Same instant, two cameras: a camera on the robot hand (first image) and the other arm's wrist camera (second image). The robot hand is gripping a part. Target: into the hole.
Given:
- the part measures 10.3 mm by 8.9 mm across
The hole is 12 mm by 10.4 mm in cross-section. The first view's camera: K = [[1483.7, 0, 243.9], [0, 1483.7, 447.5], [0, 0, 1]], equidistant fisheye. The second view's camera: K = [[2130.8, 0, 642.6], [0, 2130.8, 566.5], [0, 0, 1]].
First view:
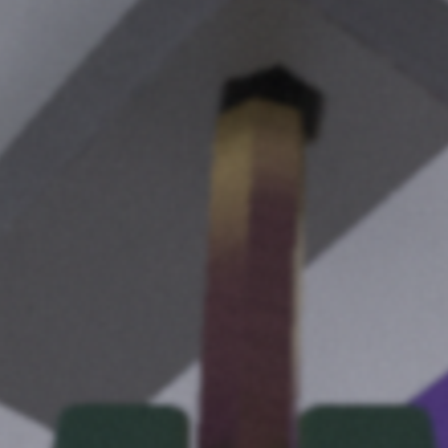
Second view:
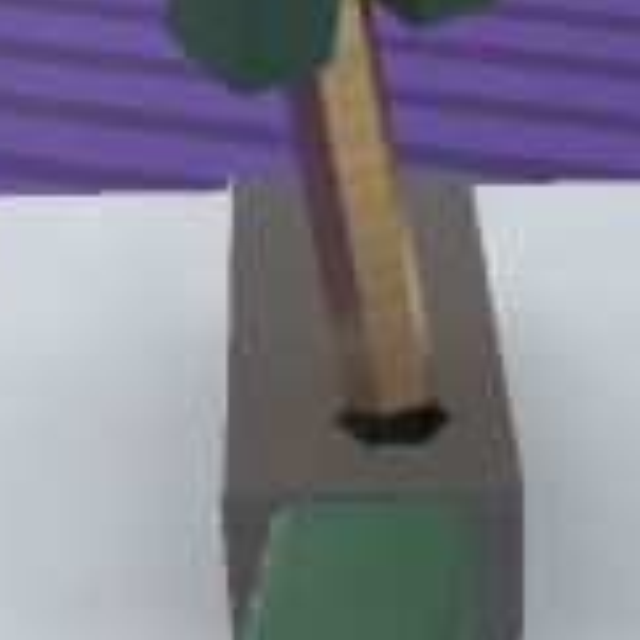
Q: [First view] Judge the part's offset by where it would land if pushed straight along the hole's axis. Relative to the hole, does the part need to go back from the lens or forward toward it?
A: Forward toward the lens, 1.2 mm.
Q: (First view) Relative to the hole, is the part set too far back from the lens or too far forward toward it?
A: Too far back from the lens, 1.2 mm.
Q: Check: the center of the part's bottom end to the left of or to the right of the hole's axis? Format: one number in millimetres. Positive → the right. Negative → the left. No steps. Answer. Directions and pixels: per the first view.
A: -0.9
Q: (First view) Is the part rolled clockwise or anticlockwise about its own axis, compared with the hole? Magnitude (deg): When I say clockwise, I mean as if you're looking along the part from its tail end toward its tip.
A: Anticlockwise, 18°
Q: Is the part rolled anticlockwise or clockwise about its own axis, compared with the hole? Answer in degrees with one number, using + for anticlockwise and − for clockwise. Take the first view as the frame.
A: 18
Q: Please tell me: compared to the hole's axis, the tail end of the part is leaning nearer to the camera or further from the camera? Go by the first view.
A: Further
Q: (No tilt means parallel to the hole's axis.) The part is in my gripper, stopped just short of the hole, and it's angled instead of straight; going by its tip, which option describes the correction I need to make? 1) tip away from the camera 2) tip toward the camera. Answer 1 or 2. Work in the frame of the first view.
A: 1
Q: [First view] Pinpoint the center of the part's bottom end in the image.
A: [261, 126]
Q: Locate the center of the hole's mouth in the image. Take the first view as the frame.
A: [271, 112]
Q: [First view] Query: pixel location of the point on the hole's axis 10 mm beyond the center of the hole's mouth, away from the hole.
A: [268, 170]
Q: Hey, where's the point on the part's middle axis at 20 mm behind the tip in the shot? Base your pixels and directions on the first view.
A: [255, 278]
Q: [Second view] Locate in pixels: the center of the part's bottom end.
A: [392, 400]
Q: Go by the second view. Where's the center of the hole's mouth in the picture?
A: [392, 416]
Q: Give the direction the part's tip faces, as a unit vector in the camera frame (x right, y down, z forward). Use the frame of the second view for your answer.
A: [0.11, 0.88, 0.45]
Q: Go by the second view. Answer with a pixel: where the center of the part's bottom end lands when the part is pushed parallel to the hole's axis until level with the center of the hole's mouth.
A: [392, 409]
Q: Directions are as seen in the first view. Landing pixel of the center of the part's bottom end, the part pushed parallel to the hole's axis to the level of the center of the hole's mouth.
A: [261, 120]
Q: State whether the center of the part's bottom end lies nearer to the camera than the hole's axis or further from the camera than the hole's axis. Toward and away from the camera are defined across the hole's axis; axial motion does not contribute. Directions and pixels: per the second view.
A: Further
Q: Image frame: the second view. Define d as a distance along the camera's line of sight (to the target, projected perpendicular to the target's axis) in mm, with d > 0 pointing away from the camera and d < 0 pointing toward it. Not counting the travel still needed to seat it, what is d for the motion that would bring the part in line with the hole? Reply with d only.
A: -1.5
